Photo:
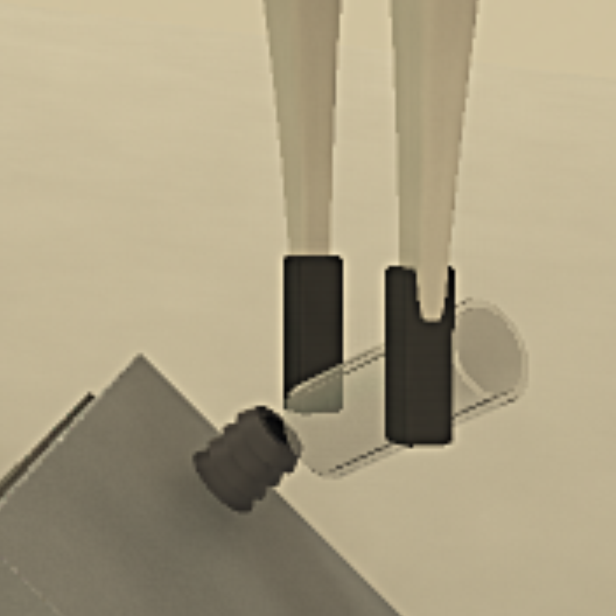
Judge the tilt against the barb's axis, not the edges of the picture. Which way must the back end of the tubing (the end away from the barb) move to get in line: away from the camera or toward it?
Away from the camera
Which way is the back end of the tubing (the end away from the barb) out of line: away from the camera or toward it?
Toward it
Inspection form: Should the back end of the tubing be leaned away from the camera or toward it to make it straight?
The back end should be leaned 28.0° away from the camera.
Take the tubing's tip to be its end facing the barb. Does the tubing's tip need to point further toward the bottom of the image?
Yes
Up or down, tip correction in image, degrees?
Down 11.7°
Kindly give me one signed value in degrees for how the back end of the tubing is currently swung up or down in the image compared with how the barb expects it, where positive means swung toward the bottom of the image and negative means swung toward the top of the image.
+11.7°
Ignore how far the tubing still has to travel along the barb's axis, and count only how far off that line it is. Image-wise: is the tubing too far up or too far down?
Too far down
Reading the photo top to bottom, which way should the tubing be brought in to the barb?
Toward the top
